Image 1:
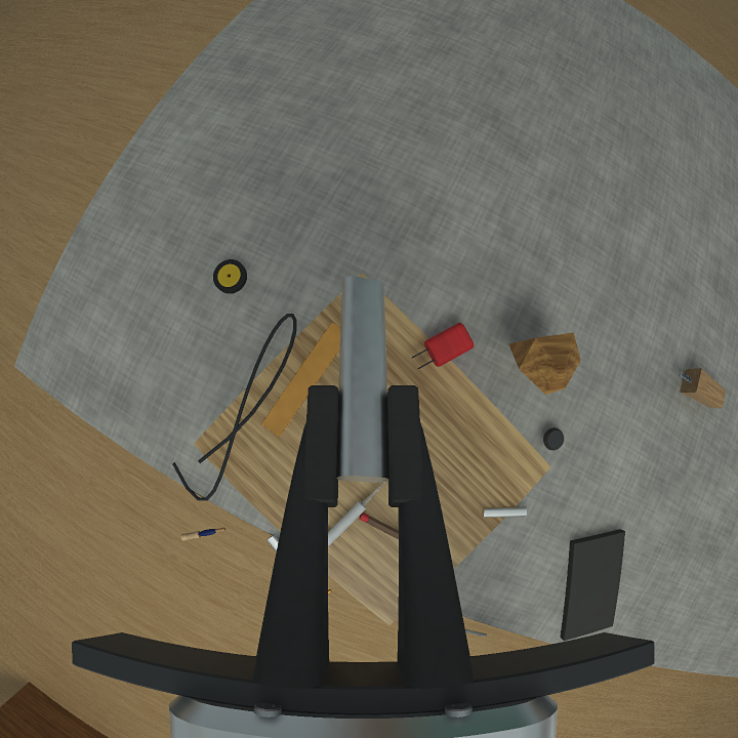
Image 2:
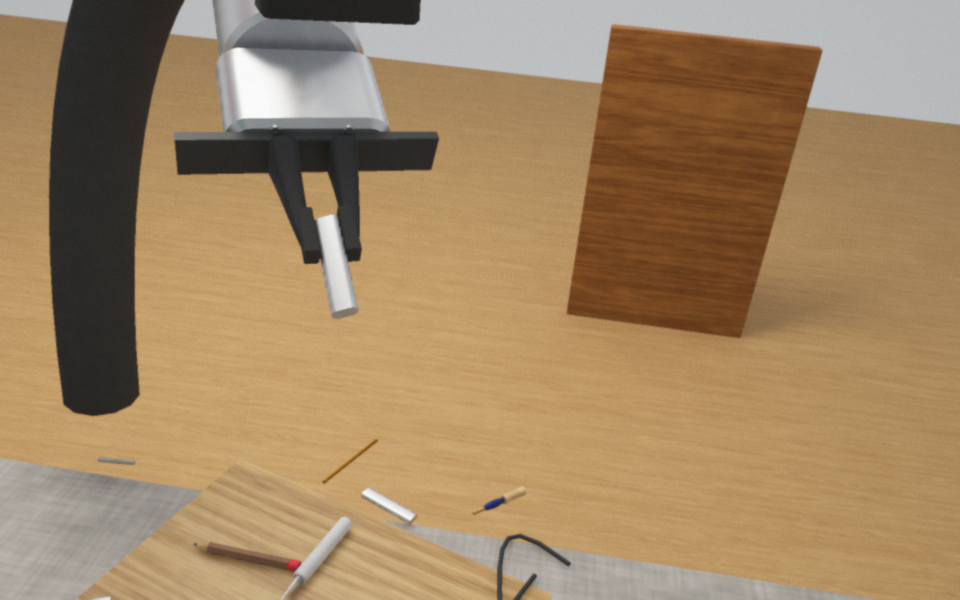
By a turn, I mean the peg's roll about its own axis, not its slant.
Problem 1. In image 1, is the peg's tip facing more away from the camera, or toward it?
Away

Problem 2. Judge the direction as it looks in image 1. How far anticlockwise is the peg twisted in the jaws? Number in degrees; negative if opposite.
-18
